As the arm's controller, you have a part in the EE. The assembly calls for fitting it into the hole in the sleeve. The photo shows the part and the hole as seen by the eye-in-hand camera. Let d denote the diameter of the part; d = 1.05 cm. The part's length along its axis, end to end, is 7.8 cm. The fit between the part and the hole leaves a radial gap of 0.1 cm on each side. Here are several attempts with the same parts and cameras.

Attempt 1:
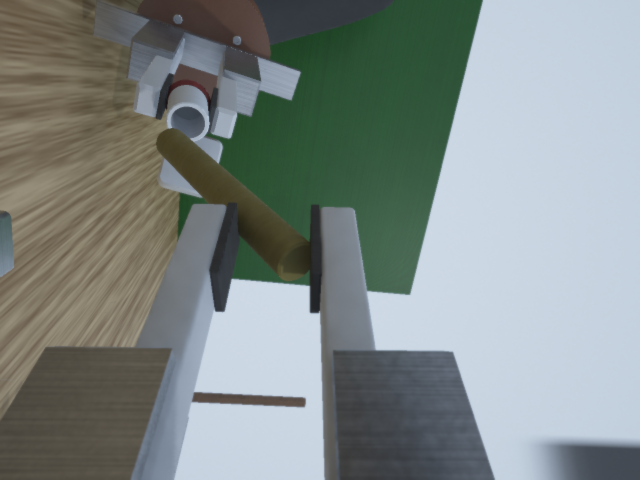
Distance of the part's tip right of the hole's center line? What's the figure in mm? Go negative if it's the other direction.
-6
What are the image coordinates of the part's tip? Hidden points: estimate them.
(170, 142)
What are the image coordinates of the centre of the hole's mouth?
(188, 122)

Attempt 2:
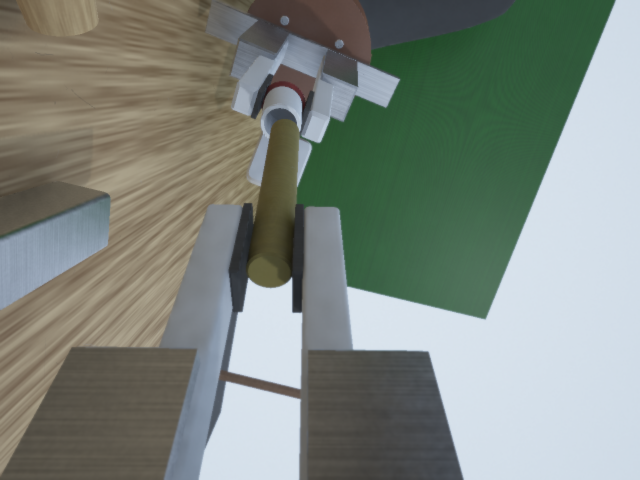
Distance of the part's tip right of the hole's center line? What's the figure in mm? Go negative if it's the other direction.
2
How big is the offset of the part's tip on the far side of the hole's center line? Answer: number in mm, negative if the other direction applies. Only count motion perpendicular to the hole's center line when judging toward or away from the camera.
-1
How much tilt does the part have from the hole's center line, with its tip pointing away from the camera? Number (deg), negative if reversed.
0
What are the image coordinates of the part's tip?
(285, 132)
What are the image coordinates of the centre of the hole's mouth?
(280, 124)

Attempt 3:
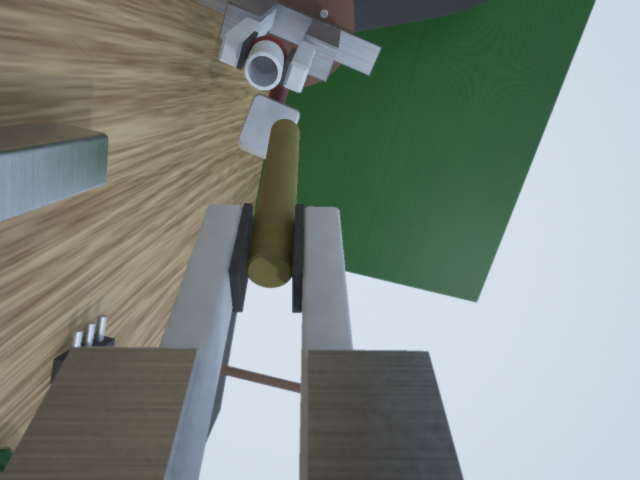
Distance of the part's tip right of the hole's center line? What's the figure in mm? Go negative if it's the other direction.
13
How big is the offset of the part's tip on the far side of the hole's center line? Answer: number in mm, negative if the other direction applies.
8
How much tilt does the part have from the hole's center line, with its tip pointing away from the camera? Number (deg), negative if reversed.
0
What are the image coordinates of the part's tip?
(285, 132)
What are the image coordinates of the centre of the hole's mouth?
(262, 71)

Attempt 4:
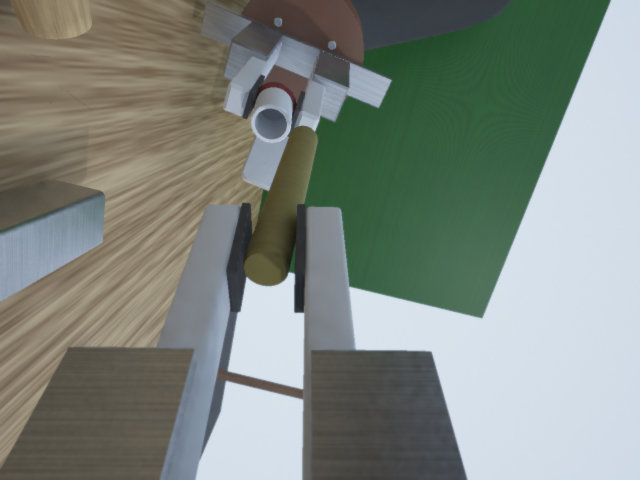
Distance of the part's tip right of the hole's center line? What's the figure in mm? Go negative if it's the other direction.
13
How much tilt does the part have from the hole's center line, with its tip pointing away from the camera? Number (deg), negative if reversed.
2
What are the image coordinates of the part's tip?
(303, 138)
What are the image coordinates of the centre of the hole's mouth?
(270, 124)

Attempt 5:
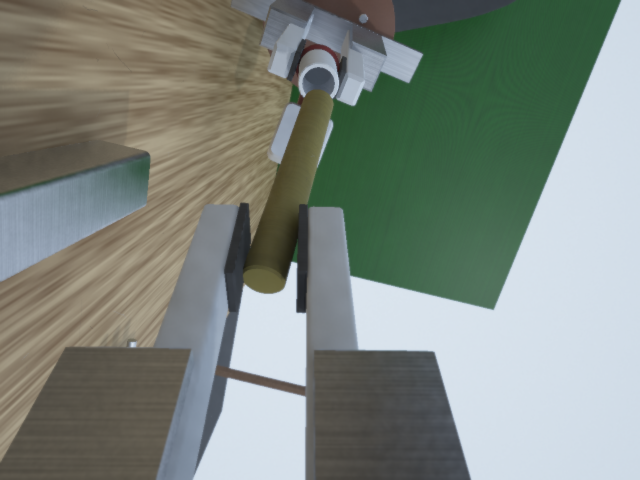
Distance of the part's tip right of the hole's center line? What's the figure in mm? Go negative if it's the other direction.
0
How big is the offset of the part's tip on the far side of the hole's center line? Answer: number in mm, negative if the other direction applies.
0
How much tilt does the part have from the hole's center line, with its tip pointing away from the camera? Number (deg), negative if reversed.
-11
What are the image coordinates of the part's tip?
(318, 102)
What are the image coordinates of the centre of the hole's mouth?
(318, 84)

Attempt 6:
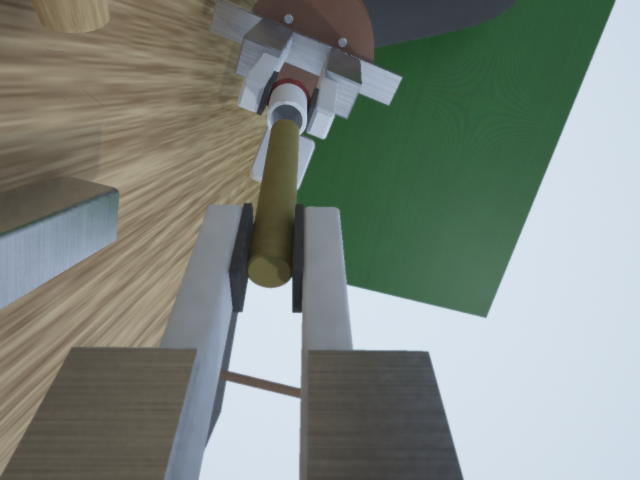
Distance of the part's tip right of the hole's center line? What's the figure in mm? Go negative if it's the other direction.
0
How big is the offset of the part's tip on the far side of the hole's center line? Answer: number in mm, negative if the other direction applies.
0
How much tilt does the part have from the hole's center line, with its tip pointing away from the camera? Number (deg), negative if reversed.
0
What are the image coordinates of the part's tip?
(285, 132)
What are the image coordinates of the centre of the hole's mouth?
(286, 120)
